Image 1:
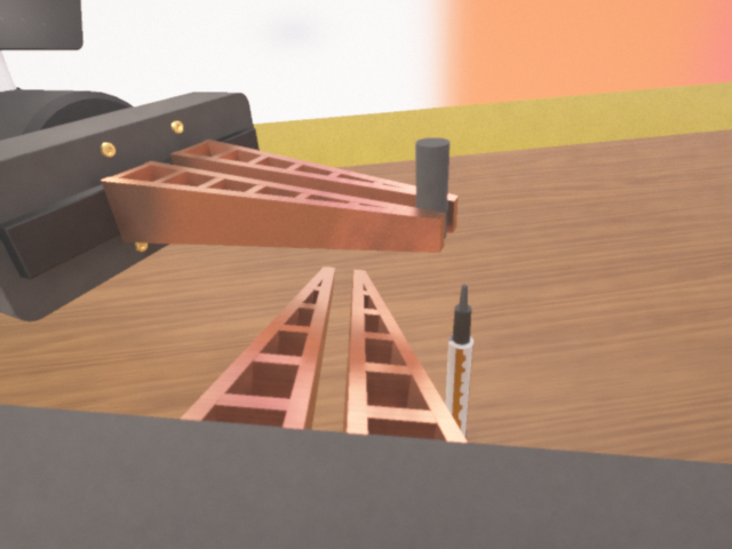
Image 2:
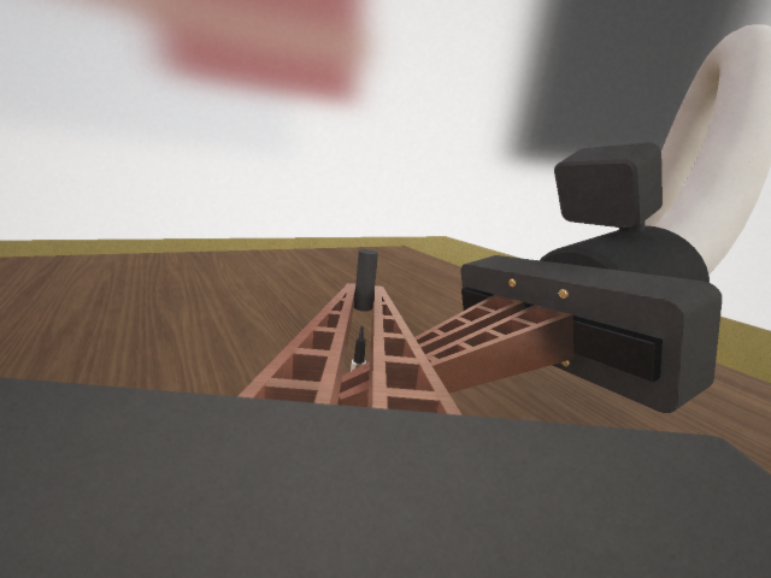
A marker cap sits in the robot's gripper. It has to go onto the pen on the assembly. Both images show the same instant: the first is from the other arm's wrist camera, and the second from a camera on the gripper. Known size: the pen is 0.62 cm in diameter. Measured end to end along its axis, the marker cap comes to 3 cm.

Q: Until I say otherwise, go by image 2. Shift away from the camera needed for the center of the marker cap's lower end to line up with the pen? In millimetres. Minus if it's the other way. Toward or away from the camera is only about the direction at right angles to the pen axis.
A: 11.8
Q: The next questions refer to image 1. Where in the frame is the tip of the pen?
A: (464, 285)
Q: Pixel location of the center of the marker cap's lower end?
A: (430, 236)
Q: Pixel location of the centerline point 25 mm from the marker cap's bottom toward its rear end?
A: (432, 158)
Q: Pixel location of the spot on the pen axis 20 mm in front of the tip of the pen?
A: (468, 230)
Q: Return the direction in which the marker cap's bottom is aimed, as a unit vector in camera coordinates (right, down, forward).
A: [0.06, 0.86, 0.51]
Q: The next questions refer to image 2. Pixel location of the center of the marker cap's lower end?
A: (363, 307)
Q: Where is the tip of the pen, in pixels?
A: (362, 326)
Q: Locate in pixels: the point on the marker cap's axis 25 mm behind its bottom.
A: (367, 261)
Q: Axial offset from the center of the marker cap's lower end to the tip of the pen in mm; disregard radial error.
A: 15.8 mm
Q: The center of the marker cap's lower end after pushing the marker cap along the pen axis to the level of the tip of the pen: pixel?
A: (360, 335)
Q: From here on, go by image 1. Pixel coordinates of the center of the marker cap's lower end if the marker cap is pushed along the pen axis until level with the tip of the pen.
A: (430, 278)
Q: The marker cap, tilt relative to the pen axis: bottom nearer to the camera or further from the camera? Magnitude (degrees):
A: 0 deg
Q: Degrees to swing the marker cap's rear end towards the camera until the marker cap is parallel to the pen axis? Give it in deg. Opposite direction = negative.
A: 0
